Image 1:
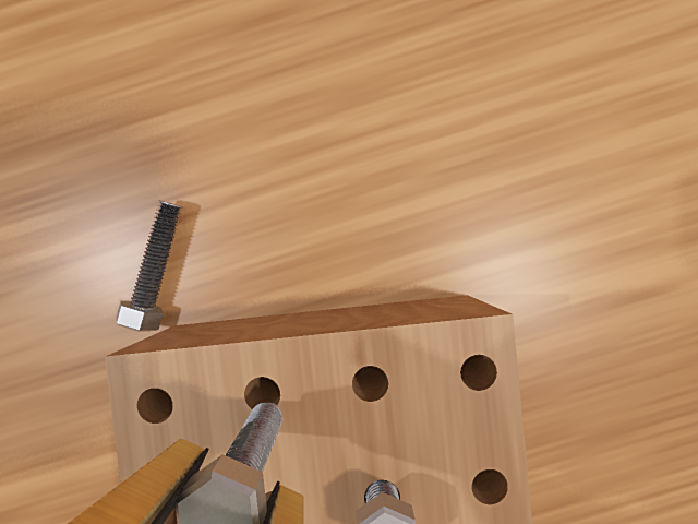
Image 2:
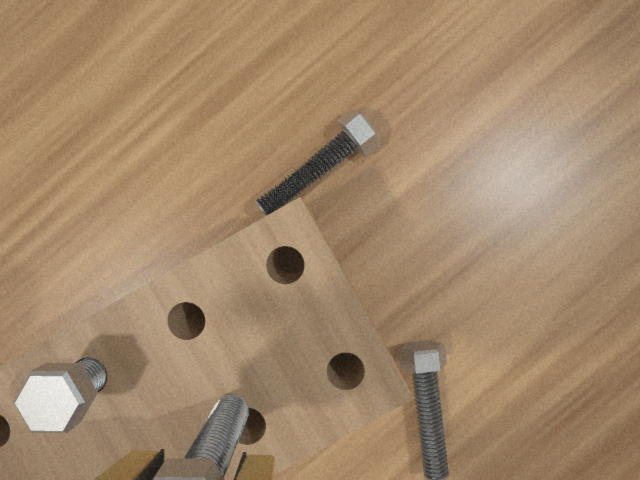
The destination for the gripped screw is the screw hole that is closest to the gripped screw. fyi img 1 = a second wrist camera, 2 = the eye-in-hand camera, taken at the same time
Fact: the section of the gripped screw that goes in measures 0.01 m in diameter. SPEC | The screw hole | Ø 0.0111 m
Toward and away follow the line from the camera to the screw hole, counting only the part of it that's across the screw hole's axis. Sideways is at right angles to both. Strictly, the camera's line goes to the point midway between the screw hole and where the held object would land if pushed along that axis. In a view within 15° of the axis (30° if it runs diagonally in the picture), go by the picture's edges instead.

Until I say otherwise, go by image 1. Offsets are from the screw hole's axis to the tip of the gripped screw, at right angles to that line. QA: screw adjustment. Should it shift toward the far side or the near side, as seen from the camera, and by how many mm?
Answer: Near side, 4.8 mm
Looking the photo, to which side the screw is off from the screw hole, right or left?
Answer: Right
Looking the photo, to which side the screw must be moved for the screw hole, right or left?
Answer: Left
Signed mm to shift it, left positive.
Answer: 4.5 mm
